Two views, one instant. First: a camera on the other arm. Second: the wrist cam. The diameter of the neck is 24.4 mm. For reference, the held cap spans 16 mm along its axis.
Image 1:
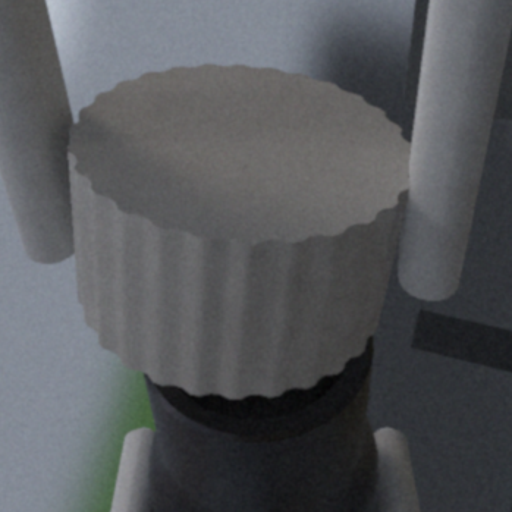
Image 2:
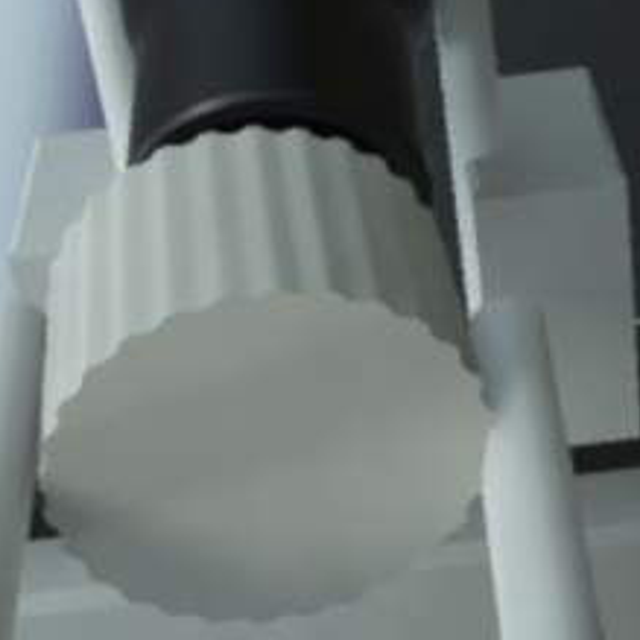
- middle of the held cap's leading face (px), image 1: [232, 280]
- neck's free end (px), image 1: [256, 334]
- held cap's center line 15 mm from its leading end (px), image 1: [243, 149]
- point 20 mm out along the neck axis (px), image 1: [248, 190]
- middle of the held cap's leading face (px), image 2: [249, 290]
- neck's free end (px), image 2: [277, 207]
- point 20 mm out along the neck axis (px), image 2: [278, 434]
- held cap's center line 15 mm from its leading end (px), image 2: [268, 452]
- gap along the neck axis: 0.8 cm
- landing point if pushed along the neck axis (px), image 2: [250, 207]
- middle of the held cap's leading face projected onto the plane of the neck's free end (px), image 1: [236, 331]
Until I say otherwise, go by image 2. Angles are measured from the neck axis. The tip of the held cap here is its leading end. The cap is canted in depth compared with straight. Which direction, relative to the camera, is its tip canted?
Away from the camera
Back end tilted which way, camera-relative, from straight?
Toward the camera.
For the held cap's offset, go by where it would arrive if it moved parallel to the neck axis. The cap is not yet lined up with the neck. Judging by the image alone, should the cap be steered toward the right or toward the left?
Toward the right
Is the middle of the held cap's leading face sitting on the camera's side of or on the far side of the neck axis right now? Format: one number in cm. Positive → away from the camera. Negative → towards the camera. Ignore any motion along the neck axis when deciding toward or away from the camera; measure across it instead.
0.0
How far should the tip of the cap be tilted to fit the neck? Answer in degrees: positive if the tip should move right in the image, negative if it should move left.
+6°
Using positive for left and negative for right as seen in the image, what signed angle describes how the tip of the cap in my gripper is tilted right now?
6°
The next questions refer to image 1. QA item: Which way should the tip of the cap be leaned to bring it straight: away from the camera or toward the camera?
The tip should be leaned 7° away from the camera.
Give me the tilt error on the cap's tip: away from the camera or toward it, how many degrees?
Toward the camera, 7°
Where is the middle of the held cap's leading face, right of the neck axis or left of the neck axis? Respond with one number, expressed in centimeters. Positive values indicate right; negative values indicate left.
-0.2
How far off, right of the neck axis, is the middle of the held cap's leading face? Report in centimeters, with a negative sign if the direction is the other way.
-0.2
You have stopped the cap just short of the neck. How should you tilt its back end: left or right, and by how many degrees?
Left, 7°
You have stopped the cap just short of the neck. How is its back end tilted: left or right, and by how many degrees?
Right, 7°
